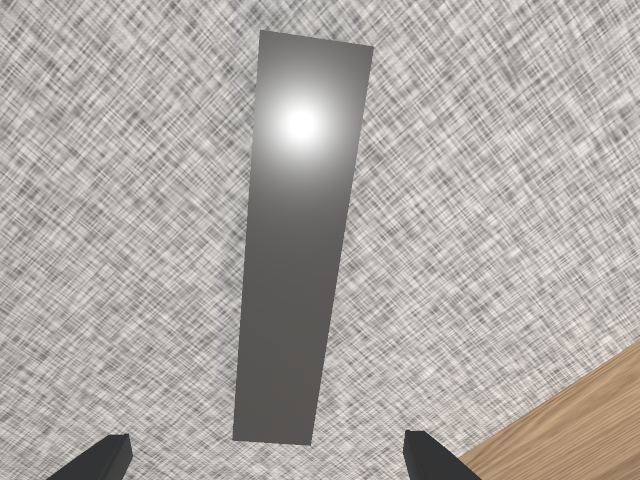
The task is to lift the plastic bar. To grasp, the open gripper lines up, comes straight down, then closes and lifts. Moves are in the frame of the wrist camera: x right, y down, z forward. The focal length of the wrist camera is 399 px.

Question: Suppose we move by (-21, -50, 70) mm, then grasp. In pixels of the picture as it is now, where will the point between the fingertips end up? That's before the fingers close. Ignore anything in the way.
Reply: (245, 265)

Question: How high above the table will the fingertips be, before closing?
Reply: 6 mm

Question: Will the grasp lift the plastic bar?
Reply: No
